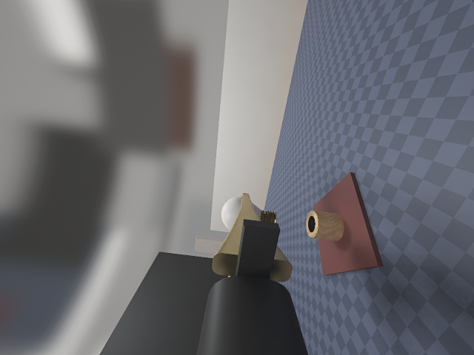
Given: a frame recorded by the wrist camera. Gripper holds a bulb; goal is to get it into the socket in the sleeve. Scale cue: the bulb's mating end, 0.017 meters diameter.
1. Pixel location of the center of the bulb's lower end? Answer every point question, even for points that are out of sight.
[274, 219]
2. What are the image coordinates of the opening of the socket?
[311, 224]
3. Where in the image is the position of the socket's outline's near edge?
[315, 224]
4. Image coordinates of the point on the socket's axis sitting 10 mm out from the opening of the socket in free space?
[302, 222]
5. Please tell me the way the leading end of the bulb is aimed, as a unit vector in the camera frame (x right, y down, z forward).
[0.99, 0.14, -0.01]
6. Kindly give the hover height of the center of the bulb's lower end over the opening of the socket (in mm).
41.5 mm
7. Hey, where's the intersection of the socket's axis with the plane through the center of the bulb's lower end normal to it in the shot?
[274, 219]
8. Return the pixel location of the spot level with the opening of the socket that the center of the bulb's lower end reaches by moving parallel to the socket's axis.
[313, 224]
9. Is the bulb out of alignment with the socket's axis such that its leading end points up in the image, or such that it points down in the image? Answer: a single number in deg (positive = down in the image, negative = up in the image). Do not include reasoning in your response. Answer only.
+1
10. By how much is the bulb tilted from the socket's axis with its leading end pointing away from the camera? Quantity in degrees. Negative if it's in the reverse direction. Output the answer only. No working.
-1
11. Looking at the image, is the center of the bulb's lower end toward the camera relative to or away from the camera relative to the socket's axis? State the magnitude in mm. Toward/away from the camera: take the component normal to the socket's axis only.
Unclear from this view: somewhere between 6.0 mm toward and 5.0 mm away. I'd look again from closer, or from another side.
